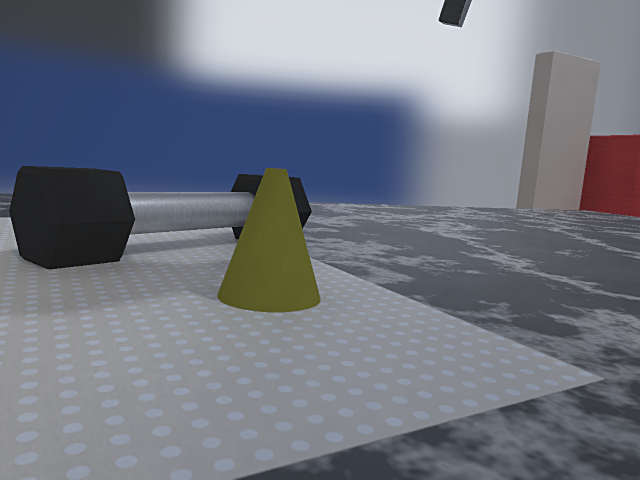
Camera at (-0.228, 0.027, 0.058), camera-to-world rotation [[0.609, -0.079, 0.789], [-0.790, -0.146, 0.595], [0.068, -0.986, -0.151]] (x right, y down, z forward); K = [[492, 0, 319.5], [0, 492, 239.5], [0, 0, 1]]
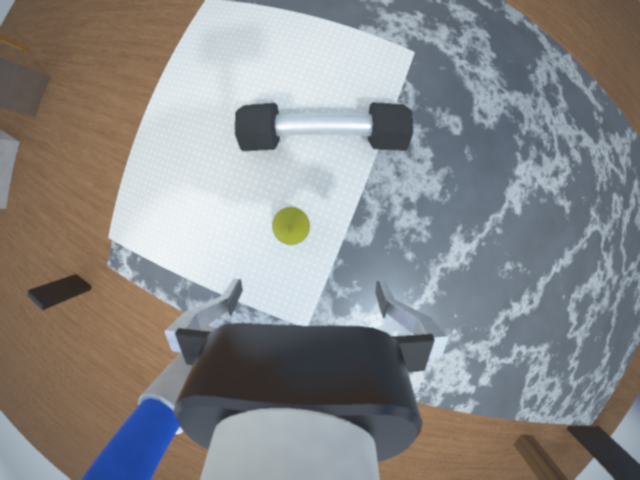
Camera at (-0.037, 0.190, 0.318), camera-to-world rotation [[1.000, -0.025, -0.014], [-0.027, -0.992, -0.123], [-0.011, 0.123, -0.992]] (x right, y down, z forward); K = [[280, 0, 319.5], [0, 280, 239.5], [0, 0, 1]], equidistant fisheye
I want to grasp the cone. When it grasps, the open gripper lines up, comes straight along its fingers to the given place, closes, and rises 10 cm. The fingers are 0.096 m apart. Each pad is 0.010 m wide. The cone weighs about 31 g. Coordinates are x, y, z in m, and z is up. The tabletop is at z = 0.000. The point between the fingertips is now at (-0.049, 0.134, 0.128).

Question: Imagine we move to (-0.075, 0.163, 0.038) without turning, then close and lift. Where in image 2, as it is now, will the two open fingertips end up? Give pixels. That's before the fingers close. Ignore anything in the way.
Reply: (241, 233) and (334, 234)

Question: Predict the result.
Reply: It's held firmly, and lifts cleanly.

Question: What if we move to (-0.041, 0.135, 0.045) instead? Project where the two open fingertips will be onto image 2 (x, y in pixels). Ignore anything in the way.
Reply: (273, 260) and (369, 261)

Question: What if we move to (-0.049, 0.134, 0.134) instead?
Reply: (240, 287) and (377, 289)

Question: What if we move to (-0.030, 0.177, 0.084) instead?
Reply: (275, 220) and (388, 221)

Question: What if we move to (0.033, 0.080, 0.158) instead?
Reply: (360, 370) and (485, 357)

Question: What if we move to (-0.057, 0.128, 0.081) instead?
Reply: (249, 276) and (357, 277)

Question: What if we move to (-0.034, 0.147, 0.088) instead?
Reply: (270, 256) and (384, 257)

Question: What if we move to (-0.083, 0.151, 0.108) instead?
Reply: (208, 256) and (327, 258)

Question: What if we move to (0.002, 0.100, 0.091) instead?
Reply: (315, 309) and (422, 307)
